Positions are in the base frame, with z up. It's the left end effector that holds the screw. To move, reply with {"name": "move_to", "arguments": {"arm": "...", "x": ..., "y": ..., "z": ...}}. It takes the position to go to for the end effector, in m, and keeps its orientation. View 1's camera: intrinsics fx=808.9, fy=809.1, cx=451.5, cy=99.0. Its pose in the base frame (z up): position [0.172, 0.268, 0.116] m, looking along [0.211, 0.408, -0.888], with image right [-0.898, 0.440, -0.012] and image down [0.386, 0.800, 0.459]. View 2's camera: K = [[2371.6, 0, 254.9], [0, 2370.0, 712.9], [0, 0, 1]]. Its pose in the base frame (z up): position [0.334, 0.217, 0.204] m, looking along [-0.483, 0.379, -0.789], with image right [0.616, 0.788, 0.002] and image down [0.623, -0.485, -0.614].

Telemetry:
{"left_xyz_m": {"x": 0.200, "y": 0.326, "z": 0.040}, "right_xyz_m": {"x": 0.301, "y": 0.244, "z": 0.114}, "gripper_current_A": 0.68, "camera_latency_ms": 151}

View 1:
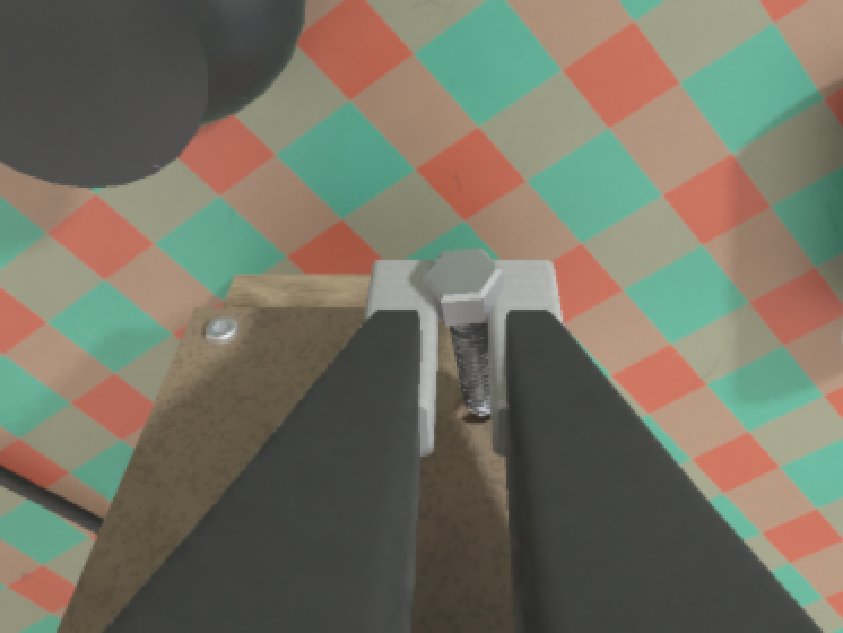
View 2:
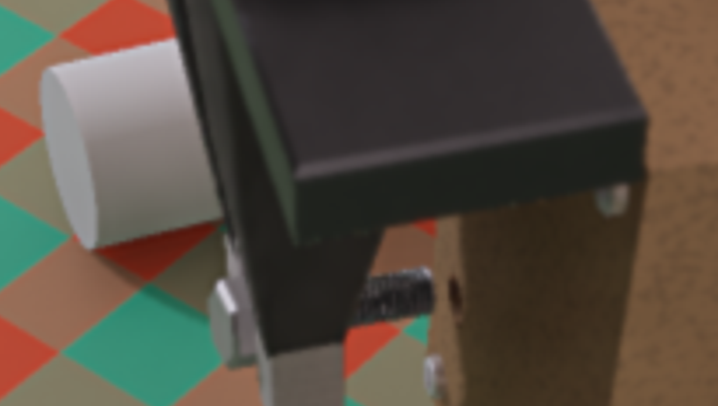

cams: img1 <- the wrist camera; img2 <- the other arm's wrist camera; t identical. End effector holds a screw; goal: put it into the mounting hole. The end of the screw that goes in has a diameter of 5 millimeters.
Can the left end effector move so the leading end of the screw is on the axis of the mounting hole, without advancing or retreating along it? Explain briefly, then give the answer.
Now at {"x": 0.200, "y": 0.326, "z": 0.040}
Move by {"x": 0.001, "y": 0.000, "z": -0.001}
x: 0.200 + 0.001 = 0.201
y: 0.326 + 0.000 = 0.326
z: 0.040 - 0.001 = 0.039
=> {"name": "move_to", "arguments": {"arm": "left", "x": 0.201, "y": 0.326, "z": 0.039}}

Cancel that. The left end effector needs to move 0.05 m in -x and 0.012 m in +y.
{"name": "move_to", "arguments": {"arm": "left", "x": 0.150, "y": 0.338, "z": 0.040}}
